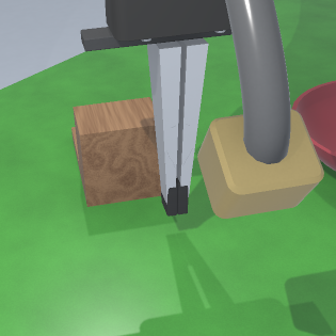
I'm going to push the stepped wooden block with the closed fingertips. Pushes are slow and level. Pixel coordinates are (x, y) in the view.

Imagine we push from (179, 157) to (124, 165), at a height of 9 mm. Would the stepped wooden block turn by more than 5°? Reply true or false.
false
